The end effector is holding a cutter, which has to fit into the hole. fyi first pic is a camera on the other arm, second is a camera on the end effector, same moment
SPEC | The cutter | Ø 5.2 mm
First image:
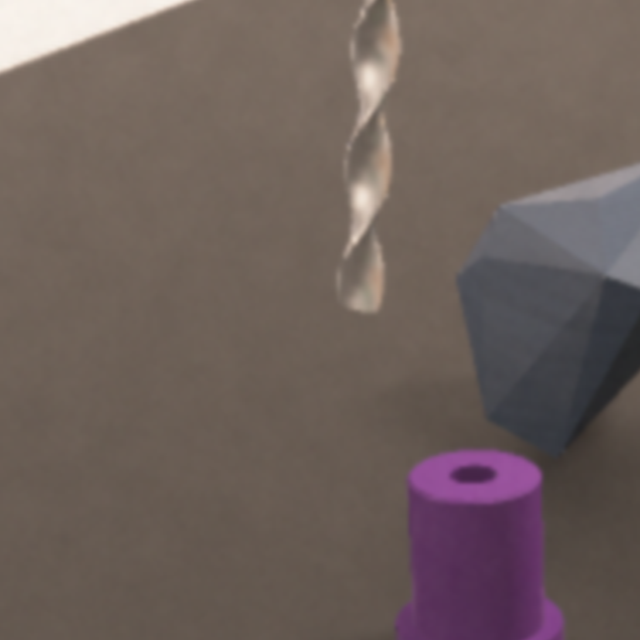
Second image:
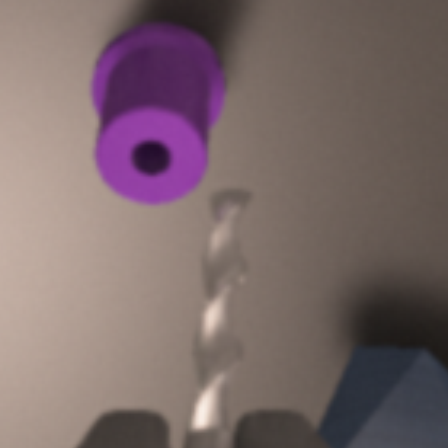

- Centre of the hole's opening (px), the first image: (473, 474)
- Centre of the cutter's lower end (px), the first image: (358, 306)
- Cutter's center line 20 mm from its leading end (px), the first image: (370, 127)
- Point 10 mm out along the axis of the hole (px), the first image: (470, 390)
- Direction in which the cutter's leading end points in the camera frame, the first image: [-0.03, 0.95, 0.32]
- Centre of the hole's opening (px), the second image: (151, 157)
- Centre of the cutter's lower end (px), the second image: (230, 196)
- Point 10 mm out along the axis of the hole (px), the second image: (146, 199)
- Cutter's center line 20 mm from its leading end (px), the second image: (221, 316)
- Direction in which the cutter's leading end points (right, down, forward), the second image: [0.07, -0.55, 0.83]
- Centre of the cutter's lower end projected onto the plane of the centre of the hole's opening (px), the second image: (231, 115)
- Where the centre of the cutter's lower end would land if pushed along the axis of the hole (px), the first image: (366, 468)
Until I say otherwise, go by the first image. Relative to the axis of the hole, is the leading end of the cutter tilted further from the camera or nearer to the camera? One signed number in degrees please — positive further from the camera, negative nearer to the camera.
-3
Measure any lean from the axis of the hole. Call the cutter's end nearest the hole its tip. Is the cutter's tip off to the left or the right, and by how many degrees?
The left, 6°
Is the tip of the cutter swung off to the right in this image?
No.
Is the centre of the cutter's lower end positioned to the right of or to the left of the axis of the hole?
Left
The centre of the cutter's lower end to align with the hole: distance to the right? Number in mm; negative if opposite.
11.7
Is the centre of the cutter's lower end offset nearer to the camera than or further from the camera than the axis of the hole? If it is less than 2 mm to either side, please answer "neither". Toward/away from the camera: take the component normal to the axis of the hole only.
Further
